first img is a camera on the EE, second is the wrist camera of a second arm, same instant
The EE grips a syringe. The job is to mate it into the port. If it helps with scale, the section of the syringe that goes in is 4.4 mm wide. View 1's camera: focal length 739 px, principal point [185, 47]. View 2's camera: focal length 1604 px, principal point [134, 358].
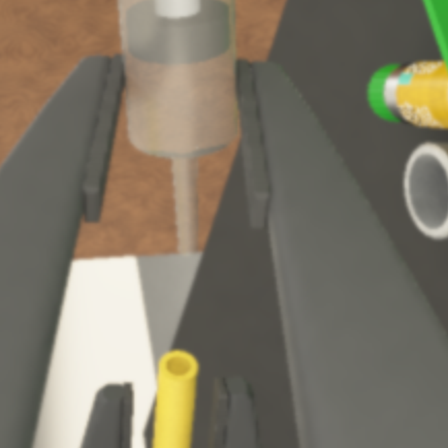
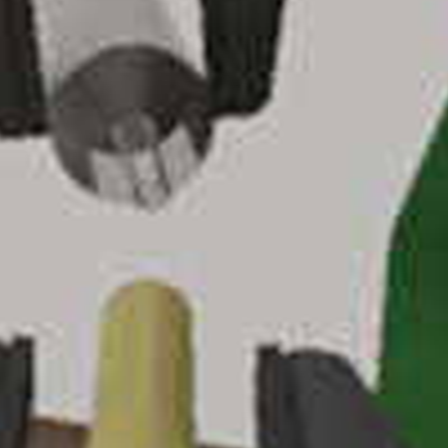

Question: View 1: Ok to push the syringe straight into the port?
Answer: No. Swing the syringe's rear end 6 degrees right, pivoting on its tip. Then guide it straight in.
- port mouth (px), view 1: [178, 365]
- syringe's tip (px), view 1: [188, 250]
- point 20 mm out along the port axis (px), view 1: [184, 282]
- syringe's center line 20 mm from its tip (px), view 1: [184, 151]
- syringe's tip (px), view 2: [153, 195]
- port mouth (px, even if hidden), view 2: [146, 320]
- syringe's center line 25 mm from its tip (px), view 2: [132, 123]
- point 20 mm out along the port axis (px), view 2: [149, 229]
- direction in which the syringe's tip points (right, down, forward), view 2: [0.08, 0.41, -0.91]
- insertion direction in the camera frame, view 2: [-0.02, 0.44, -0.90]
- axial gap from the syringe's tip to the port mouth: 27.7 mm
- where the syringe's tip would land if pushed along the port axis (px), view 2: [149, 315]
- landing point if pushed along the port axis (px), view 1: [179, 367]
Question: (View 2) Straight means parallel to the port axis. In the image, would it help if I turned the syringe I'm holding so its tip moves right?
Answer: No
